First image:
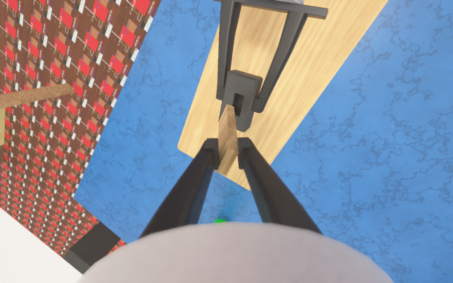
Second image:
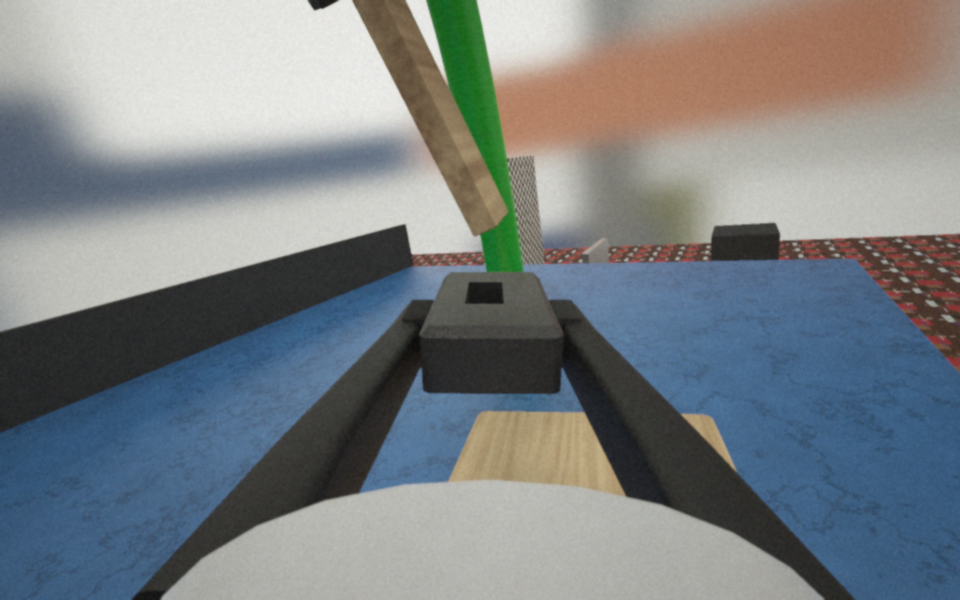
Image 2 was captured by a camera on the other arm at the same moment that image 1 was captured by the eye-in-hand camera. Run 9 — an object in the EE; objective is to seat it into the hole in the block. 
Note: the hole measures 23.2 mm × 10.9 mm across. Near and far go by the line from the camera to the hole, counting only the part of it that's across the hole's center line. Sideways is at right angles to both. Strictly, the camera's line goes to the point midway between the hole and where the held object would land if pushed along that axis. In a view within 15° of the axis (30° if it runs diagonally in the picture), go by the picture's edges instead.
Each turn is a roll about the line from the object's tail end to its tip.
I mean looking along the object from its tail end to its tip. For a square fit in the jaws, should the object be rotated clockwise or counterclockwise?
counterclockwise

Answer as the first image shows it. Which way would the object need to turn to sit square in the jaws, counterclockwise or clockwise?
counterclockwise

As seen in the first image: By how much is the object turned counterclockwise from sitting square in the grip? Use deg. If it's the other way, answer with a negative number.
-26

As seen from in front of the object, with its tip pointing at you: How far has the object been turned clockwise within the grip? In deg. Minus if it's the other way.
-26
